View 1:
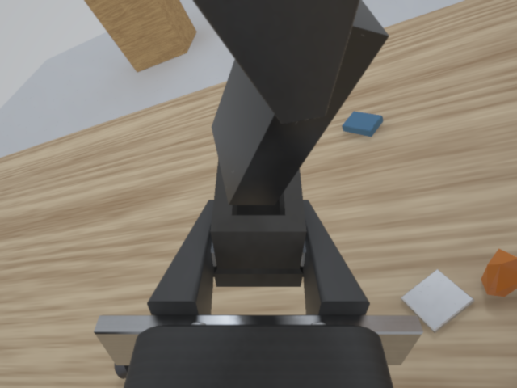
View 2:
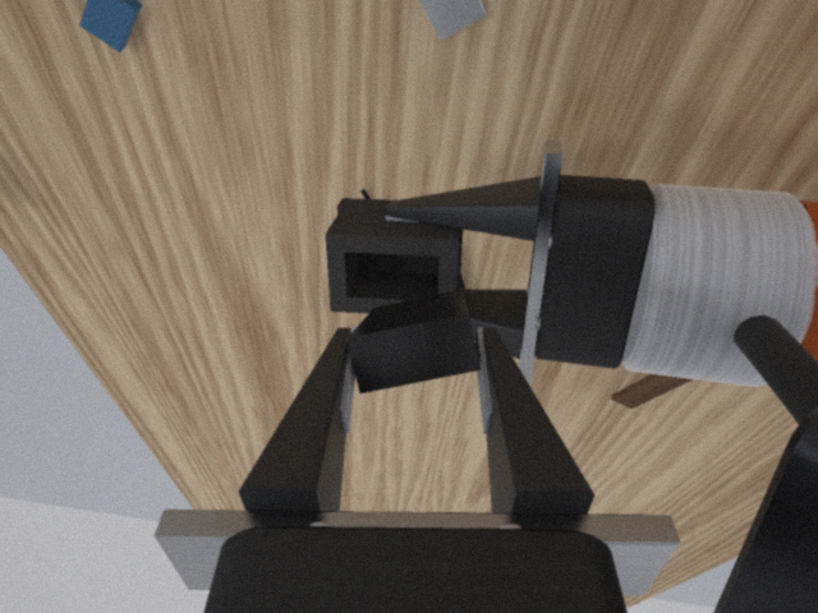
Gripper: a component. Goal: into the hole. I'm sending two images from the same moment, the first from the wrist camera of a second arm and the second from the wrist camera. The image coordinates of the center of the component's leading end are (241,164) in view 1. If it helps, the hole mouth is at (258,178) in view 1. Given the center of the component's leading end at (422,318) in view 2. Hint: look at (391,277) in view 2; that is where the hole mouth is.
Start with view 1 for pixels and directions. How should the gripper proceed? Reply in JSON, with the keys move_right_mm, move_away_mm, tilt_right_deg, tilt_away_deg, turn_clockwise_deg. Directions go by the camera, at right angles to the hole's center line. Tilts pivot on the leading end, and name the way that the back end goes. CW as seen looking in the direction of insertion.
{"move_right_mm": 5.8, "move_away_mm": 13.2, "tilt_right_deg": -20, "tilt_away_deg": 2, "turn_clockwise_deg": 15}
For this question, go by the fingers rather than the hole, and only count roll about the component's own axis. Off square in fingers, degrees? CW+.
-13°
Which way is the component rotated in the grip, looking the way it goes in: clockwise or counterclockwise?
counterclockwise
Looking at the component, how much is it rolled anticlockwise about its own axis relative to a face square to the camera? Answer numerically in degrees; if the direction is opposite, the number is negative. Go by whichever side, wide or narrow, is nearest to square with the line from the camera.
+31
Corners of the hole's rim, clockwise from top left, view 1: (235,147), (281,147), (285,215), (231,215)
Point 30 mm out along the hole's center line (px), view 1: (258,115)
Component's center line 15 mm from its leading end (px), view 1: (257,130)
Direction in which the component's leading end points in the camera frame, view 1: [-0.35, 0.59, 0.73]
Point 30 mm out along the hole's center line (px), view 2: (380,315)
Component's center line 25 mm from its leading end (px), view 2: (418,331)
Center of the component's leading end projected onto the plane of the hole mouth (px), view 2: (426,291)
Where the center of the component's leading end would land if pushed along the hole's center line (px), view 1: (243,205)
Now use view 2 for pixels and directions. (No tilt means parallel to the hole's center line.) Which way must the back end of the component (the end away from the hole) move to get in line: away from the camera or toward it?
Away from the camera
